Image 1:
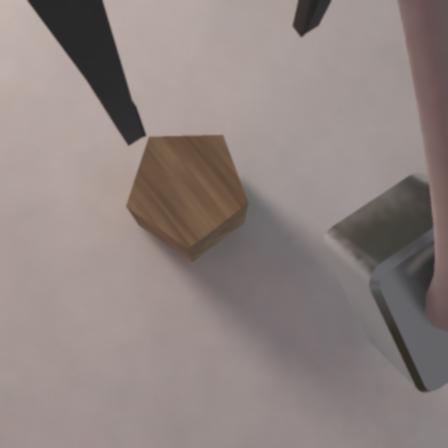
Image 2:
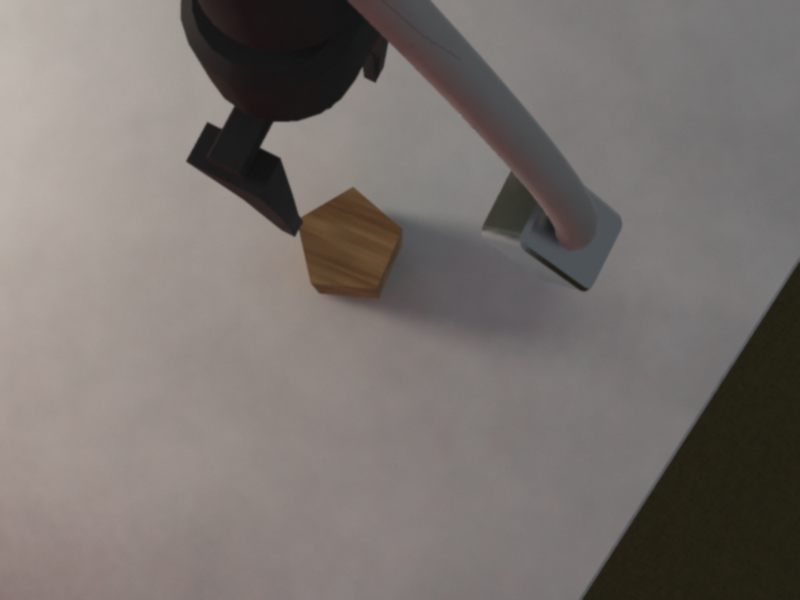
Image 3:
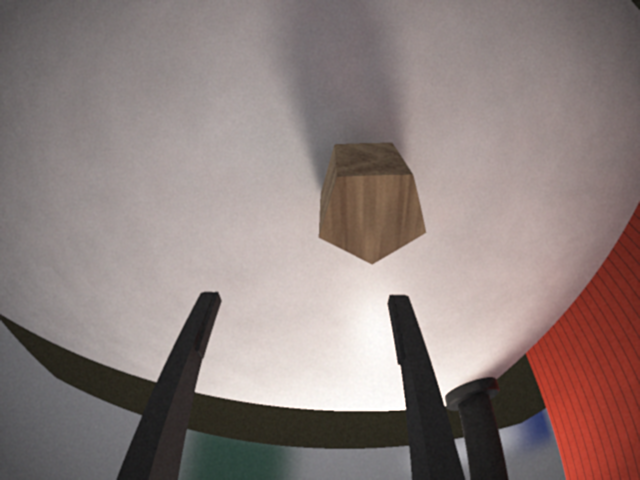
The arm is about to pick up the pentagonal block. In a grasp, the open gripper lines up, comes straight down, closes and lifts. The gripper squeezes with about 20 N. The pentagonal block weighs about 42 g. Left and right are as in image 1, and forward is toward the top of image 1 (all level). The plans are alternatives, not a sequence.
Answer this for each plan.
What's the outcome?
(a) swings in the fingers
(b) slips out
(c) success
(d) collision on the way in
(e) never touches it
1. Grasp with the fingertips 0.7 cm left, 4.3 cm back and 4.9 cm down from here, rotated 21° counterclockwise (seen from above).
c
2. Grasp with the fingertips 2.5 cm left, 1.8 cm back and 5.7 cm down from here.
b
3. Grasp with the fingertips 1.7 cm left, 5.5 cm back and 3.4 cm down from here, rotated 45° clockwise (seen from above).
b
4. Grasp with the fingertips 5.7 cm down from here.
d
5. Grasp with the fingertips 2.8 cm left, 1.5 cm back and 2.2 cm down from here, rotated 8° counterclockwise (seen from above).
e
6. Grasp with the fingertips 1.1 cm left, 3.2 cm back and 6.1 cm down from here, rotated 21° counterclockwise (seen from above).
c
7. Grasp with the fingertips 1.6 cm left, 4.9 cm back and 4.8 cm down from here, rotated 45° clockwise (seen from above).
c
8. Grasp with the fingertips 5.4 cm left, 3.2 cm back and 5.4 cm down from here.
d
